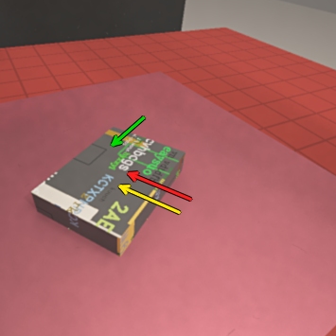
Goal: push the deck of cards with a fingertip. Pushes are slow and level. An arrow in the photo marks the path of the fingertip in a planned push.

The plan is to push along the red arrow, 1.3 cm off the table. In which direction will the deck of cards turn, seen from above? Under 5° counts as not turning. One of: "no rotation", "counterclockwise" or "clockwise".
counterclockwise

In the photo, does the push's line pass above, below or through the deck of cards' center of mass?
Above it

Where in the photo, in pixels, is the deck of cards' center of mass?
(116, 179)
